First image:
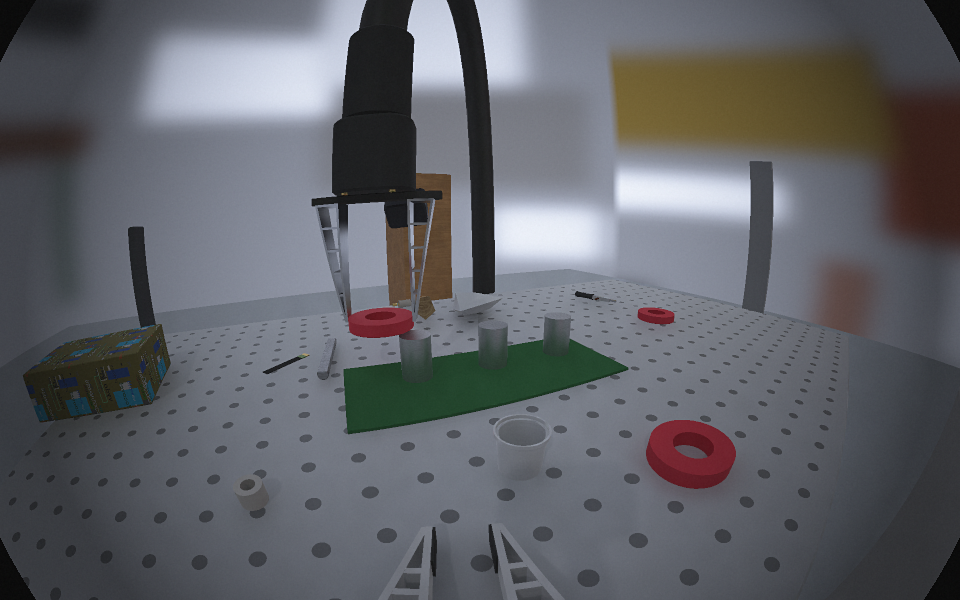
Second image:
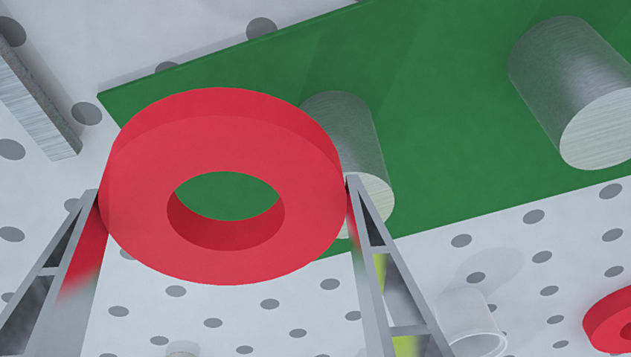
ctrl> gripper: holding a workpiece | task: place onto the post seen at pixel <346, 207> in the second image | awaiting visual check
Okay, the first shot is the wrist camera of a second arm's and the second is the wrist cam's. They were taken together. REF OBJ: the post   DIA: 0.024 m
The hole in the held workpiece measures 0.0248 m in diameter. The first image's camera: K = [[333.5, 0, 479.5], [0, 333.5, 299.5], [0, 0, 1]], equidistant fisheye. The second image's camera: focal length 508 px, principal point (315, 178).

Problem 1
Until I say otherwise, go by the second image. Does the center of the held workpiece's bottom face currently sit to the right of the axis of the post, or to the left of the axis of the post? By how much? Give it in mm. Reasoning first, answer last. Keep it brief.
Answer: Leading end at (228, 183), post at (346, 207)
Gap along the axis ≈ 2.3 mm
Pushed straight on, it lands at (228, 176)
Its miss has a component of 115.3 px to the left
Scale that way ≈ 4.18 px/mm
Offset = 115.3 / 4.18 = 27.6 mm
Final answer: Left, 27.6 mm

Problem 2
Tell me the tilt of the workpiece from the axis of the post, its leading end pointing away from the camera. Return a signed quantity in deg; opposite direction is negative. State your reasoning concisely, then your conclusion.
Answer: If it were straight, the workpiece would be seen about 44° from end-on
It's seen about 44° from end-on
Its back end leans 44 - 44 = 0°
Final answer: 0

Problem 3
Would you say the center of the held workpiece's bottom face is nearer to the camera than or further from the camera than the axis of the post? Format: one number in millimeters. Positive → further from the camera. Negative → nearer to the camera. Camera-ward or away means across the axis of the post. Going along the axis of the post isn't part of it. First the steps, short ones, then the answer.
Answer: The second image: leading end at (228, 183), post at (346, 207)
The first image: leading end at (381, 327), post at (414, 334)
Let g be the gap along the axis, d the offset away from the second image's camera, and s the offset to the right in the second image
s ≈ -27.6 mm
In the second image it looks -9.8 mm out along the axis: 0.73 g + 0.67 d + 0.1 s = -9.8
In the first image it looks 7.3 mm out along the axis: 0.95 g - 0.32 d - 0.04 s = 7.3
Solving: g = 2.2 mm, d = -12.9 mm
Final answer: -12.9
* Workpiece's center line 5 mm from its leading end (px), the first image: (381, 321)
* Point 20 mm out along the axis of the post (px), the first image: (413, 308)
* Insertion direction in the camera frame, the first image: [0.00, 0.97, 0.23]
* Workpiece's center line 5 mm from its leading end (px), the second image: (227, 199)
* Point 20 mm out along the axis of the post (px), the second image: (358, 272)
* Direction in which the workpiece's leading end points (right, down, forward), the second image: [-0.08, -0.68, 0.73]
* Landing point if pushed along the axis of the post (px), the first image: (381, 330)
